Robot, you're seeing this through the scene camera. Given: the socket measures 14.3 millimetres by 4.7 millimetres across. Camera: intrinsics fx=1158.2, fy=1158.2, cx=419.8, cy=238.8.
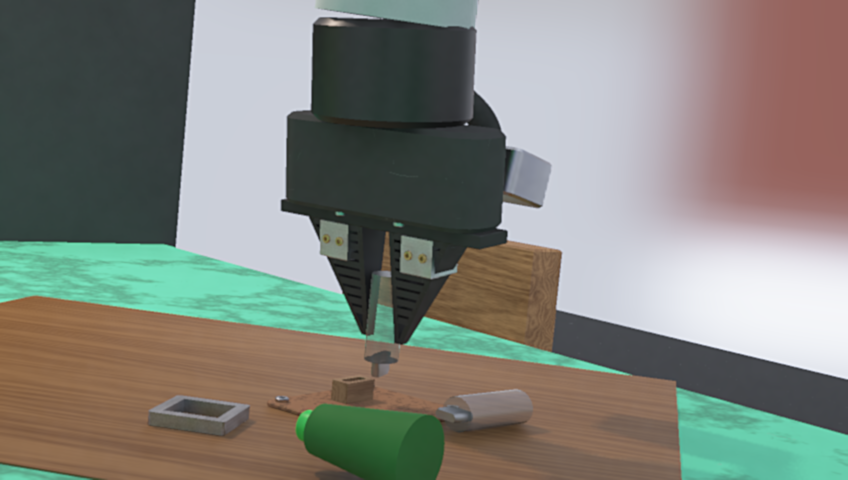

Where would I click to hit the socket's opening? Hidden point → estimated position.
(353,379)

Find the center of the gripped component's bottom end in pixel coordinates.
(379,374)

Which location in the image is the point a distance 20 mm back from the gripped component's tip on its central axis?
(383,332)

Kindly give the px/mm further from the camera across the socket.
0.5

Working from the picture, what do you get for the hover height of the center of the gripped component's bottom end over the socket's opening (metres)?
0.0040

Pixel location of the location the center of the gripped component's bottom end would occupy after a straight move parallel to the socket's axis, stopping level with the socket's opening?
(378,383)

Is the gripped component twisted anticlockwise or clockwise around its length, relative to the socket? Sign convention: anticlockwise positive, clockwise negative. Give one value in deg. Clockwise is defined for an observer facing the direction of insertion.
15

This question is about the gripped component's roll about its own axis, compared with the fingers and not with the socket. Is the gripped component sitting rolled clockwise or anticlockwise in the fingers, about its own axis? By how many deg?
15° anticlockwise

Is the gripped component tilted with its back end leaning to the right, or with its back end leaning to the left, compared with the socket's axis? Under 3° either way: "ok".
ok

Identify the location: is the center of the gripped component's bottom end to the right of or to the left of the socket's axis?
Right

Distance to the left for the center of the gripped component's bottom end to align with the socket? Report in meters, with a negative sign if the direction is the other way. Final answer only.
0.0116

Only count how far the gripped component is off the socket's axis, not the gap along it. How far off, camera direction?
4.2 mm too close to the camera.

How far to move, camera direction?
4.2 mm away from the camera.
